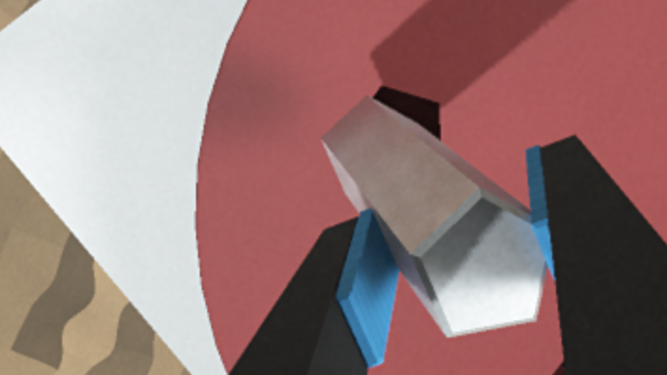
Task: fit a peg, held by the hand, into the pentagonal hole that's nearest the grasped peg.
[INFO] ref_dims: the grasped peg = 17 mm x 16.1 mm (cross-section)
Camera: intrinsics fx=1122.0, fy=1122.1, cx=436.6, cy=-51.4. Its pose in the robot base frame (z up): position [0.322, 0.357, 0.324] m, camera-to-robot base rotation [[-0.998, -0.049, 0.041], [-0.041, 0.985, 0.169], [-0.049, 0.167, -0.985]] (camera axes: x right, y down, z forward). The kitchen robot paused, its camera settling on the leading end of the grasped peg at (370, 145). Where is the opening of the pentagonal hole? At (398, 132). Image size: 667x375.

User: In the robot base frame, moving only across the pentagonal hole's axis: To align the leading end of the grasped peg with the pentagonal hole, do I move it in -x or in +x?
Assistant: -x

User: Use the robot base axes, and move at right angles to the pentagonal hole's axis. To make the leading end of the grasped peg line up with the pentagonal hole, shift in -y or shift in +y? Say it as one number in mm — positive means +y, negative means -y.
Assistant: +4

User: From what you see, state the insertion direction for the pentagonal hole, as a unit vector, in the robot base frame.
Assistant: [0.00, 0.00, -1.00]

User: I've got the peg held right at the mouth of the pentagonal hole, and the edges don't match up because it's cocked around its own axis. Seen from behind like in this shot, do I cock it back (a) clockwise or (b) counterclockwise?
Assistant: b

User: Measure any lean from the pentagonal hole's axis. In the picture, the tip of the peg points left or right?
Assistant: left

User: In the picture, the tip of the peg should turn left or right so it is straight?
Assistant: right

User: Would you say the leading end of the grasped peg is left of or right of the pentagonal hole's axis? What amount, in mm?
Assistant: left, 4 mm

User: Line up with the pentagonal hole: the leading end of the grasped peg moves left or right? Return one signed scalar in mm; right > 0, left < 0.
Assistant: +4

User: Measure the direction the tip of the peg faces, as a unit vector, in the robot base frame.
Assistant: [0.28, 0.15, -0.95]

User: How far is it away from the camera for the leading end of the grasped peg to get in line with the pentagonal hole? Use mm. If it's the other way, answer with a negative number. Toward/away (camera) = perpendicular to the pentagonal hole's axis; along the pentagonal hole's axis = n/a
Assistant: +3

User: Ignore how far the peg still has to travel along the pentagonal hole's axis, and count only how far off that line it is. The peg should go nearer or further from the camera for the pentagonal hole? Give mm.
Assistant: Further, 3 mm.

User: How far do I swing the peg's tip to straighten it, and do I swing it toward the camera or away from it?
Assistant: 12.6°, toward the camera

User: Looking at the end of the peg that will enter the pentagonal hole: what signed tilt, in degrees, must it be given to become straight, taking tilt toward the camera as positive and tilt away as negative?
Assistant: 12.6°

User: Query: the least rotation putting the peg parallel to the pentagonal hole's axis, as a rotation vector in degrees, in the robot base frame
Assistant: [-9, 17, 0]
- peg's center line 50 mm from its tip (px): (443, 221)
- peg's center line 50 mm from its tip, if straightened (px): (328, 279)
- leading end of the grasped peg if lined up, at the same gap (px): (389, 170)
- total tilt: 18.8°
